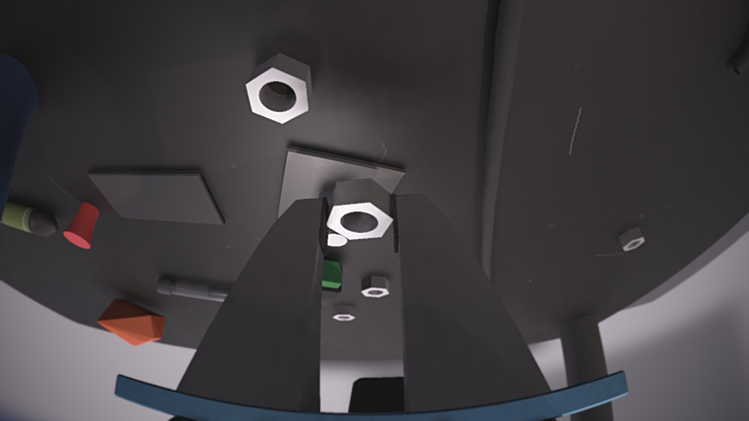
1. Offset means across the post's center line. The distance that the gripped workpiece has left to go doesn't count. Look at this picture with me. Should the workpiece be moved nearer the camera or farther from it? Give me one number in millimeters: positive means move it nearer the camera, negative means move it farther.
-31.3 mm

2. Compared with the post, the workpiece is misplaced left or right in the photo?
Right

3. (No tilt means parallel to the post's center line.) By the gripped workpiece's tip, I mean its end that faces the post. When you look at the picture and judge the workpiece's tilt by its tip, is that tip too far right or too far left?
The tip is too far right.
